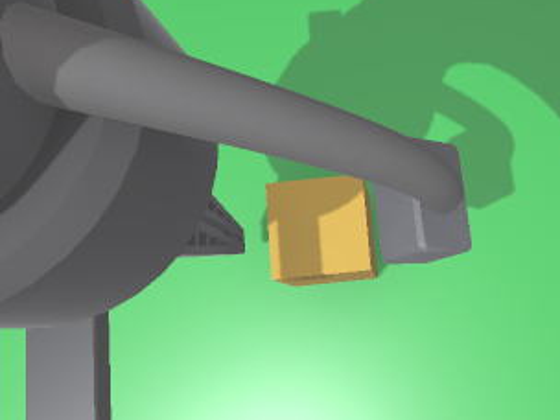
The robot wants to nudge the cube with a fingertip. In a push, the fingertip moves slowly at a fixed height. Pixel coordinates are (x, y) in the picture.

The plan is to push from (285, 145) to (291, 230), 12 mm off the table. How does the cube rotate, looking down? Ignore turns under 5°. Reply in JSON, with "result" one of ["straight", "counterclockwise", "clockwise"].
{"result": "counterclockwise"}
